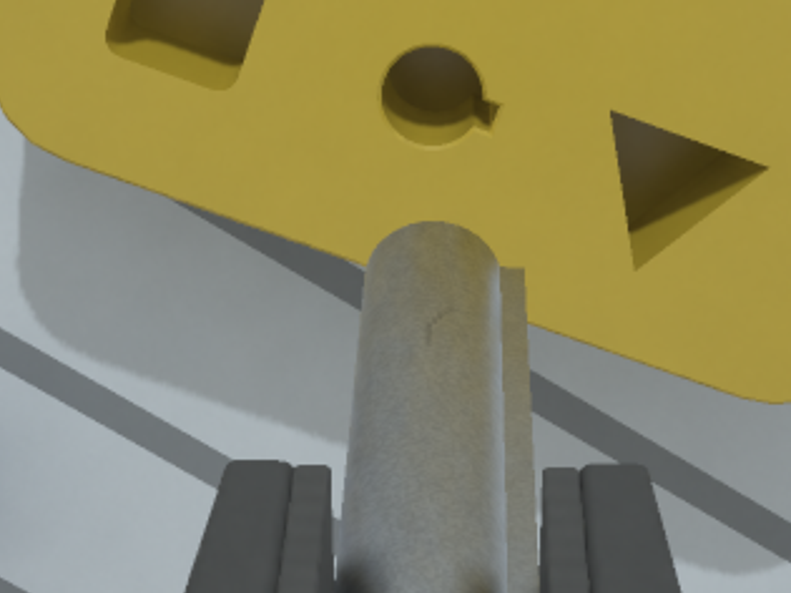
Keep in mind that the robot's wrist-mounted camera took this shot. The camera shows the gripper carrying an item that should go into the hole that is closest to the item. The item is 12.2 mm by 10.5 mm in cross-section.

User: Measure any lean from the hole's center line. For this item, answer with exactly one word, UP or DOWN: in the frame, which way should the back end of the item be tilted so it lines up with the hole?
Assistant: UP
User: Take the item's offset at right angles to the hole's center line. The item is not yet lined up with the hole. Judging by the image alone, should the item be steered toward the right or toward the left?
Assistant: Toward the left
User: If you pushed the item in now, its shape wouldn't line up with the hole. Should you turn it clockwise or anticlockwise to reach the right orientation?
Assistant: Turn it clockwise.
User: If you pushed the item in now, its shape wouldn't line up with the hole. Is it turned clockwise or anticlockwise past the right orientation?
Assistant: It's turned anticlockwise past it.
